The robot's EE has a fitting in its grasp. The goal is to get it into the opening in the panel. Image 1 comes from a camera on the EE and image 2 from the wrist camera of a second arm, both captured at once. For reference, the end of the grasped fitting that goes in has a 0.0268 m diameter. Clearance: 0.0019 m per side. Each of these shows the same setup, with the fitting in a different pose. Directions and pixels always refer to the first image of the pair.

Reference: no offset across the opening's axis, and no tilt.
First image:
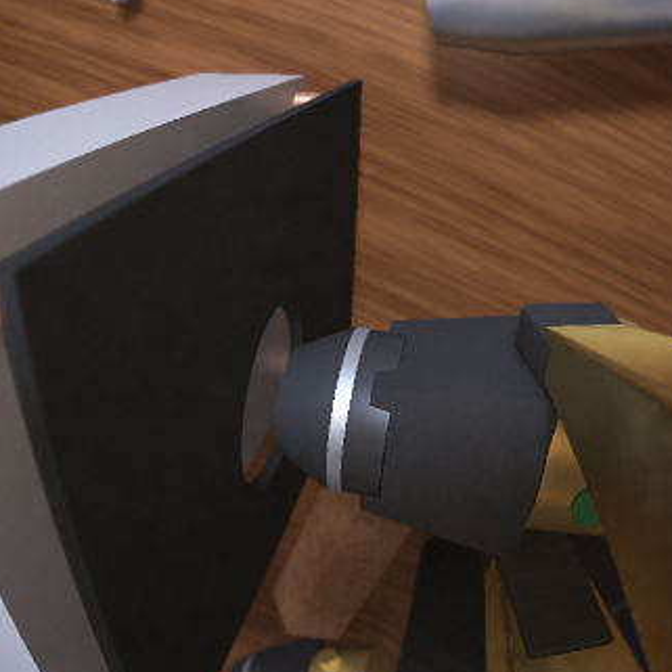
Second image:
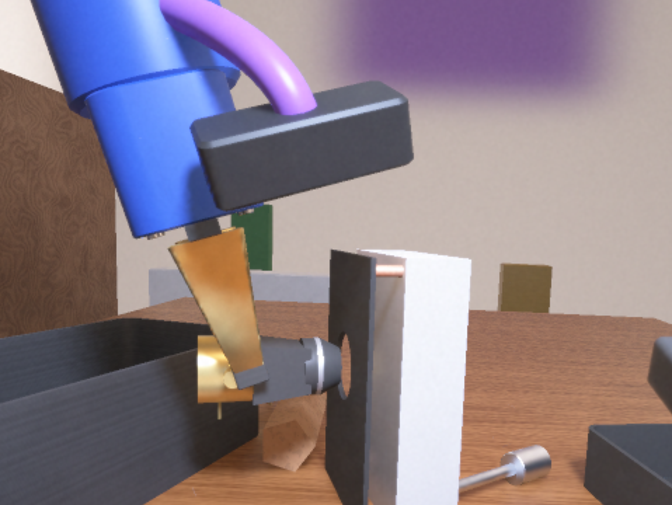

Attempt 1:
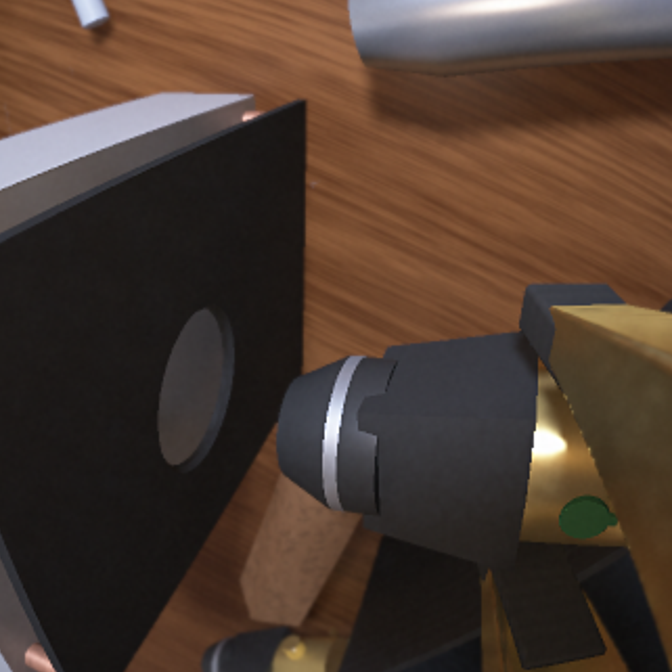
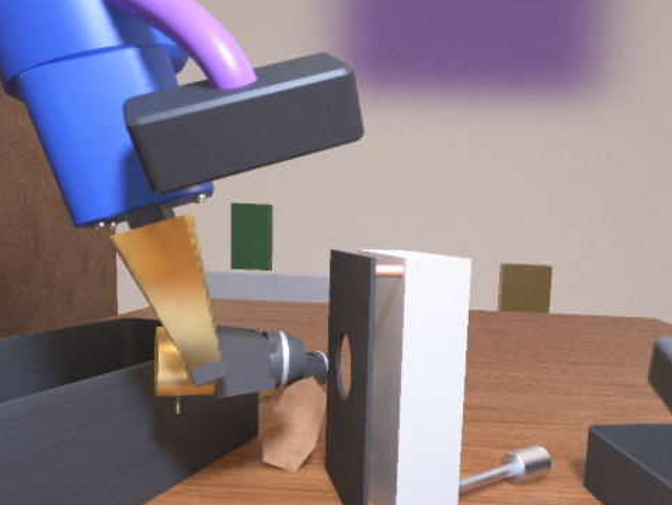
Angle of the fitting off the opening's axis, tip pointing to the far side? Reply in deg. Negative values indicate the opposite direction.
6
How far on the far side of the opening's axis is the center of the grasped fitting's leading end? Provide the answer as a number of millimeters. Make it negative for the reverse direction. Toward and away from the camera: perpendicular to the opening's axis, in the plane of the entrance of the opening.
-1.4
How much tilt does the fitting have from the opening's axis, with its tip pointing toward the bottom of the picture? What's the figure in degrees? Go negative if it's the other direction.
4
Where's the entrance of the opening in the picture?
(200, 389)

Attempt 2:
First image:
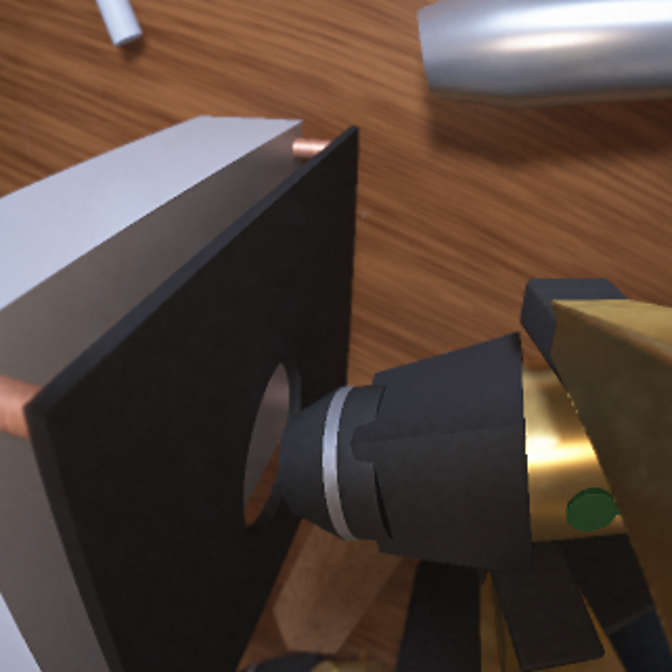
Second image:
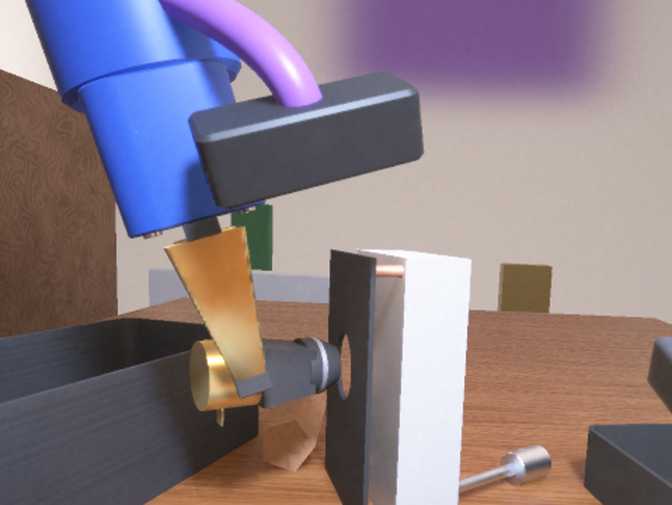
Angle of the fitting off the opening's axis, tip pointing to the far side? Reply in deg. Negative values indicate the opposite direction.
11
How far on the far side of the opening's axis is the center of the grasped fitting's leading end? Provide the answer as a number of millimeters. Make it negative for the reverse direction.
1.9
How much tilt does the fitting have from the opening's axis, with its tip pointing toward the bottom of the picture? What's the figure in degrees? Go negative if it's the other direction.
12
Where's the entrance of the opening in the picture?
(275, 447)

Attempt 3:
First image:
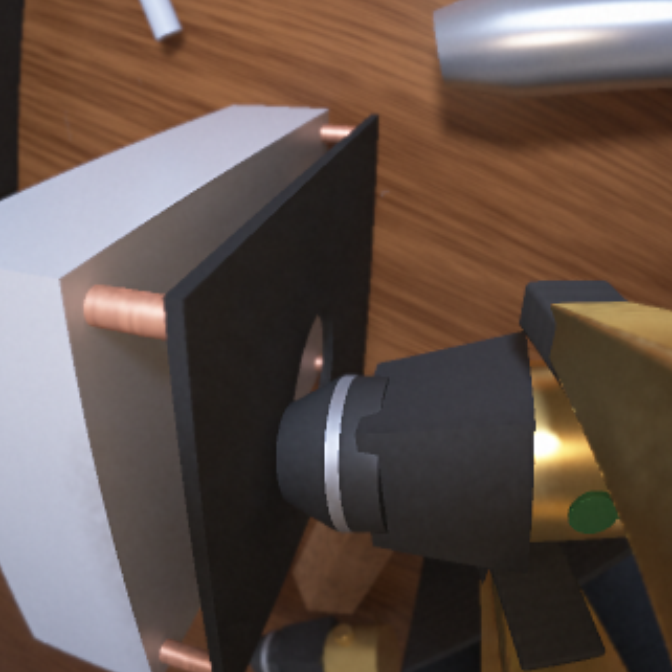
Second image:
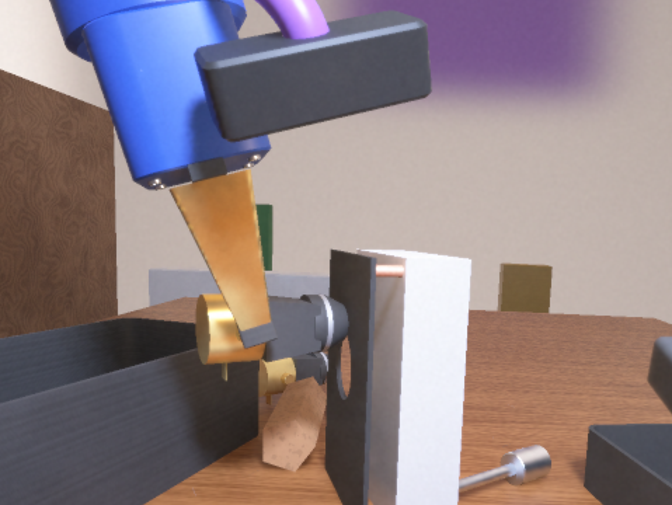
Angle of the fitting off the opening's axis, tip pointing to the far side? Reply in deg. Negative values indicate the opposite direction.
7
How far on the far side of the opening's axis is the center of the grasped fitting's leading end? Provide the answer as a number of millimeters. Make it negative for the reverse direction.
-16.4
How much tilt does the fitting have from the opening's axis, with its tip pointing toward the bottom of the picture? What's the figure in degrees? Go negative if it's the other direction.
9
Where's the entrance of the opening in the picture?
(314, 387)

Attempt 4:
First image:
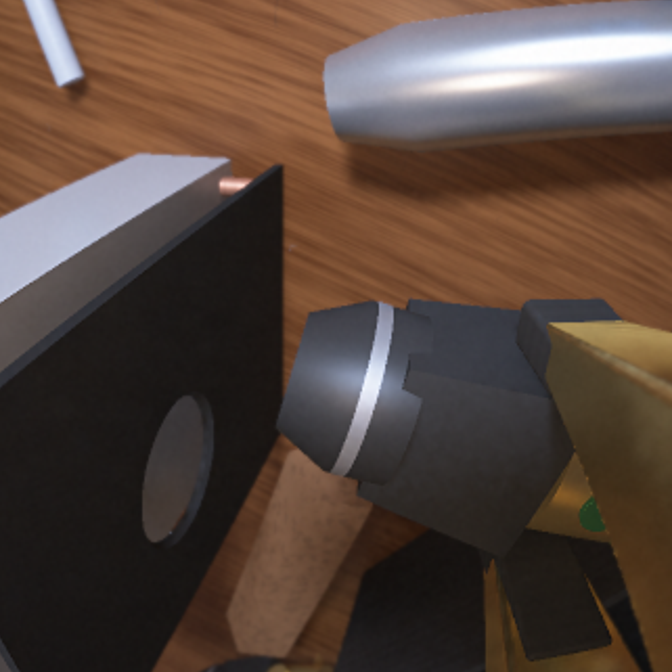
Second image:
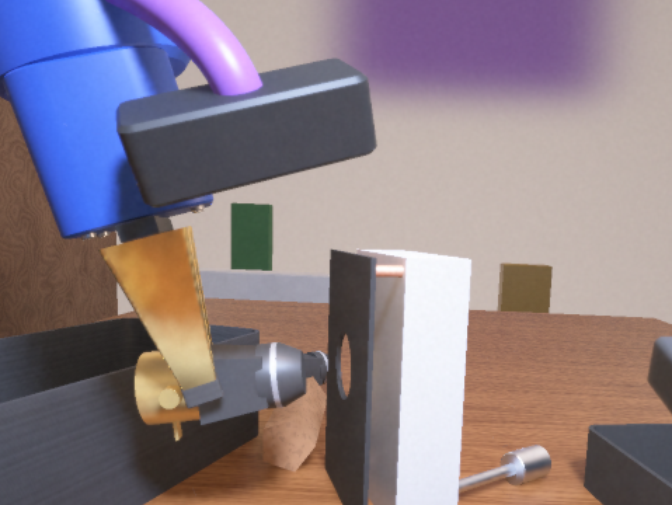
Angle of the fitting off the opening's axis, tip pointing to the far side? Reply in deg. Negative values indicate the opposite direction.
-14
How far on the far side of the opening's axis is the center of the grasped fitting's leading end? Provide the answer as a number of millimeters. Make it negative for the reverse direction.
-24.4
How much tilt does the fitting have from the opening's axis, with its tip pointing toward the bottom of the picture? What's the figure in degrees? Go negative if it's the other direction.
-5
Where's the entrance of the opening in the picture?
(181, 471)
